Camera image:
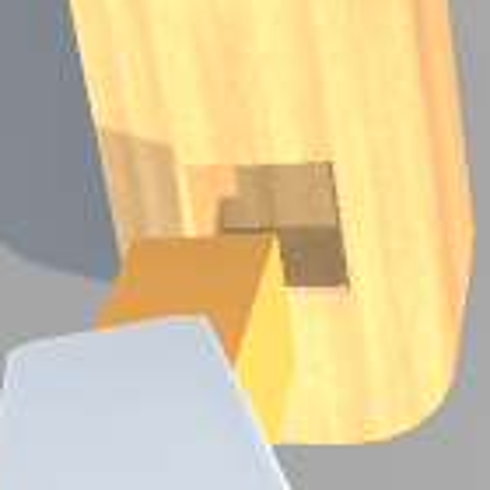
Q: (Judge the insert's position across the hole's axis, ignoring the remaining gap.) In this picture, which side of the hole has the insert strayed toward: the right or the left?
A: It has strayed toward the left.
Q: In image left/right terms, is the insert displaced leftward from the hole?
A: Yes
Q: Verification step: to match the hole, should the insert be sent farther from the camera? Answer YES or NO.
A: NO
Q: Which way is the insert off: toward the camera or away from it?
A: Away from the camera, 1 mm.
